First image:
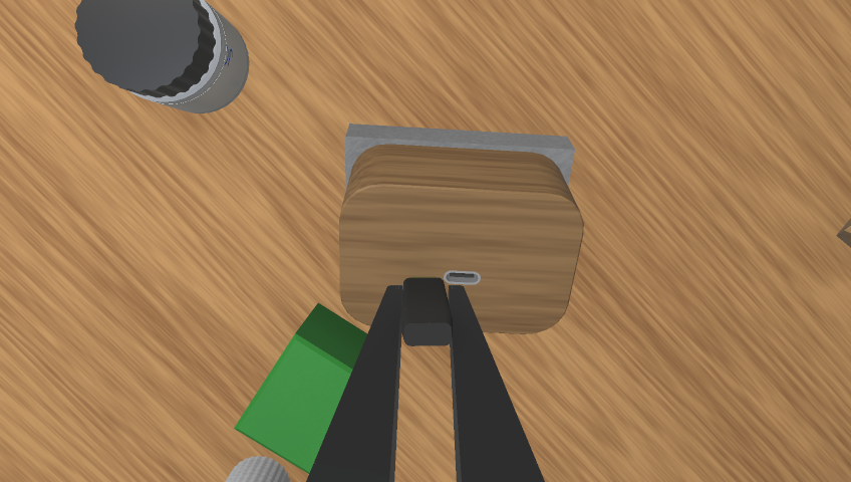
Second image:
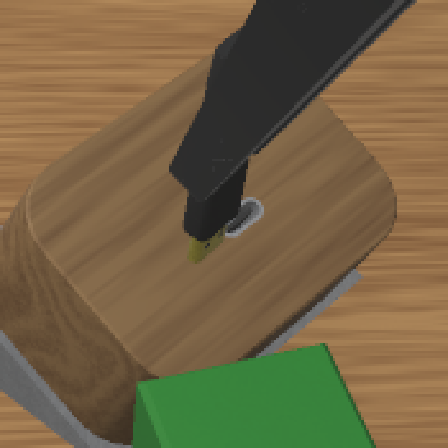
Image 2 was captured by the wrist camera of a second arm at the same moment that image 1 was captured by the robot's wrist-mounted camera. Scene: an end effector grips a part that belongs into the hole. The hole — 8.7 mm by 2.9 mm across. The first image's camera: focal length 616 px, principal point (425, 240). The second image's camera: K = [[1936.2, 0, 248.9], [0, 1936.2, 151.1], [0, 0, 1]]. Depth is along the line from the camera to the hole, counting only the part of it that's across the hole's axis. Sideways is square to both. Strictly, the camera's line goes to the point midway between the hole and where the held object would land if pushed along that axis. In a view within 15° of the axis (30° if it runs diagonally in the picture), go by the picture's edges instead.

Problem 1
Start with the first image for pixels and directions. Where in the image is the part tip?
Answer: (423, 280)
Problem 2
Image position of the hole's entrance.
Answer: (462, 277)
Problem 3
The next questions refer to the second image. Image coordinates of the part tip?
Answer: (205, 248)
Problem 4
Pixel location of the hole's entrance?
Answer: (240, 217)
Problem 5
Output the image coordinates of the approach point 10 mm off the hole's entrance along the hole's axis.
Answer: (264, 190)
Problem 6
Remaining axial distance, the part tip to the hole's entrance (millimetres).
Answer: 1.5 mm
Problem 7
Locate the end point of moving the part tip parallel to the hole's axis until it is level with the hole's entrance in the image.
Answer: (202, 252)
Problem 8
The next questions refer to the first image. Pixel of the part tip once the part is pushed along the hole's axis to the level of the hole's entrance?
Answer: (423, 277)
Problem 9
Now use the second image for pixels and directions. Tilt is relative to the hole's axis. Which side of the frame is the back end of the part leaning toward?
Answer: Left
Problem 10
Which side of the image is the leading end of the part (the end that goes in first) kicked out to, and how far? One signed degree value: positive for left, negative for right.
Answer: -20°
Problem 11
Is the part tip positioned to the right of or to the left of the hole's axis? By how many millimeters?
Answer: Left, 1.0 mm
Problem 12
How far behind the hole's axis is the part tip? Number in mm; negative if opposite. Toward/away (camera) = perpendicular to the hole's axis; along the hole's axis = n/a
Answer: -10.6
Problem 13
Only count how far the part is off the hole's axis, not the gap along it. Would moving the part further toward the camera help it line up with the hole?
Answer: No
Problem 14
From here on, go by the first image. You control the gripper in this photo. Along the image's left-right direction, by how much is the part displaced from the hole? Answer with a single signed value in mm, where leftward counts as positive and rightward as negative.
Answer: +10.6 mm
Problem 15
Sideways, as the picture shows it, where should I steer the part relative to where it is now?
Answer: Further right
